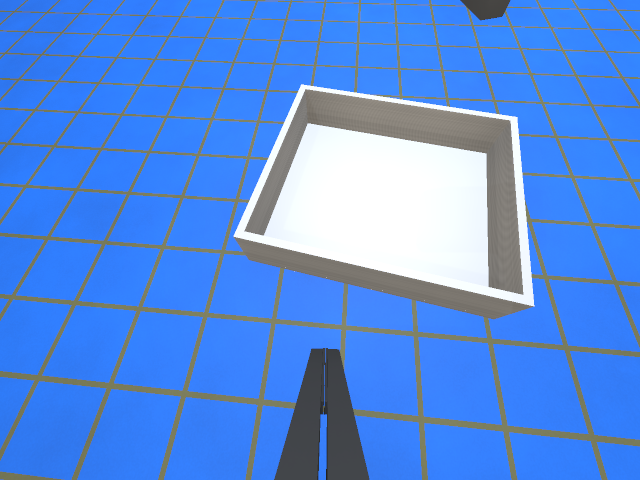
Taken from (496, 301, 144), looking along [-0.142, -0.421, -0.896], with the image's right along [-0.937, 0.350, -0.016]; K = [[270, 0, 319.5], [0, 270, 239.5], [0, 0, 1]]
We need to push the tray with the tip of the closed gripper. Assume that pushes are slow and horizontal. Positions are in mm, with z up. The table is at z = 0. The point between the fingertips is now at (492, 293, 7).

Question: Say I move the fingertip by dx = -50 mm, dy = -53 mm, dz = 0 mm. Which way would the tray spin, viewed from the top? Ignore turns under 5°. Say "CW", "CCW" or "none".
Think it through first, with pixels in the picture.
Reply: The push goes from (325, 353) to (373, 227).
In the picture, it goes mostly up.
The center of mass is at (383, 192).
The push's line passes through the center of mass.
Pushing up, through the center of mass, slides it with almost no turn.
Answer: none
